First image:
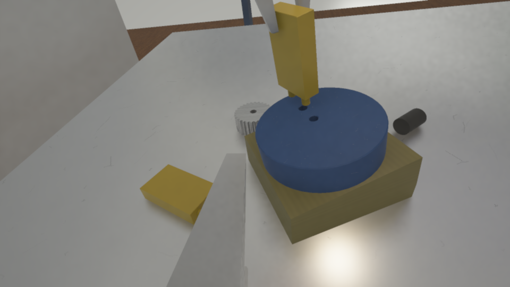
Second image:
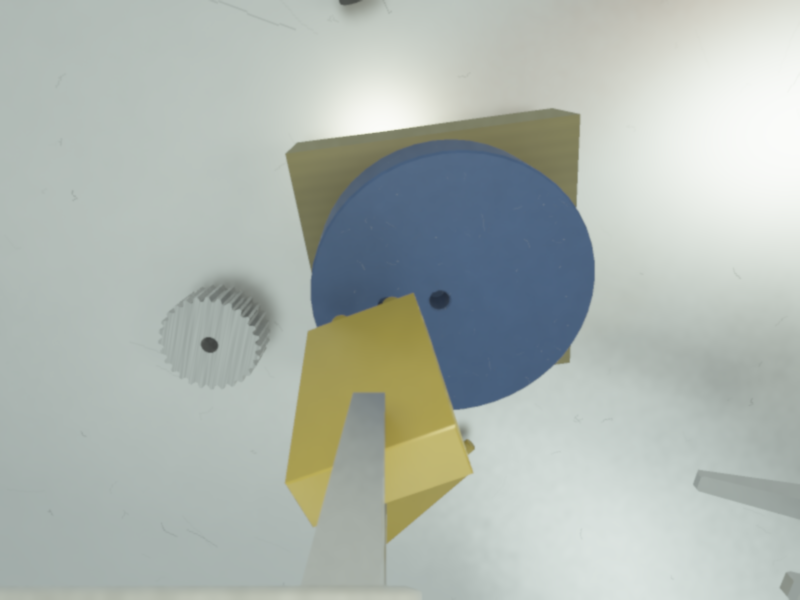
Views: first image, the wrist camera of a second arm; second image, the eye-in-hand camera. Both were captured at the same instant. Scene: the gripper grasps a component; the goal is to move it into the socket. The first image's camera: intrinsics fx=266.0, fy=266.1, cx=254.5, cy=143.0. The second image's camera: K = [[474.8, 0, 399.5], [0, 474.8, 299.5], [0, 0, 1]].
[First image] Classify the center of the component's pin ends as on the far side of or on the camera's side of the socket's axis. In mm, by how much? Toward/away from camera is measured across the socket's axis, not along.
Far side, 17 mm

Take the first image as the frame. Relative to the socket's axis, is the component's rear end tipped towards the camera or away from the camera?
Towards

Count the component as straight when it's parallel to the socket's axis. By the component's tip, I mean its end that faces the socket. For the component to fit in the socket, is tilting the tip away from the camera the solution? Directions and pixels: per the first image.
No

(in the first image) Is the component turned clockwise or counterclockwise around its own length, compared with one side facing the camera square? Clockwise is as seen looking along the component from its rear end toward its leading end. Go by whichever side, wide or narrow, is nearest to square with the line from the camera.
Counterclockwise

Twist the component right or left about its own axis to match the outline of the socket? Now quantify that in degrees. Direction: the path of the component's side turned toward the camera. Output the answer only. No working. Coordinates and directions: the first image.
Left, 12 degrees

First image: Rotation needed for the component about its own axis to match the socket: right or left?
Left

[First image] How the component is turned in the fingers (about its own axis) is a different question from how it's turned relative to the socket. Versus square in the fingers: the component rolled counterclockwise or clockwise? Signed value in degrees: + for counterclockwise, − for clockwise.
19
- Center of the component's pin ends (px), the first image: (299, 99)
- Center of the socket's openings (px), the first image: (308, 112)
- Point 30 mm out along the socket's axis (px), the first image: (303, 82)
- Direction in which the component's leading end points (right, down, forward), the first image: [0.21, 0.71, 0.67]
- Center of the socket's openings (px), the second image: (413, 304)
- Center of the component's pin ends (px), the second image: (366, 314)
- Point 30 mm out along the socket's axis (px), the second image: (420, 345)
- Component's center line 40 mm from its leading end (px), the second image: (372, 375)
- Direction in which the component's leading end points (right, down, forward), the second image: [-0.10, -0.42, 0.90]
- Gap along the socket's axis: 5 mm
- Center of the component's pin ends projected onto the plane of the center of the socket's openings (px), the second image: (366, 308)
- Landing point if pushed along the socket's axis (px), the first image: (299, 103)

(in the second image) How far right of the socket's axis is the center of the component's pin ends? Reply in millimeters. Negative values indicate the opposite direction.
-18

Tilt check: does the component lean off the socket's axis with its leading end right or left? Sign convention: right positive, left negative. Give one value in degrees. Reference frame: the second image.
-3

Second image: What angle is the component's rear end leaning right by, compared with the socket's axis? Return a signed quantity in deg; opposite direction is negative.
3

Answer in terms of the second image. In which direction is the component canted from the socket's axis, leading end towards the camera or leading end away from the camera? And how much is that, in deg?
Away, 1 degree
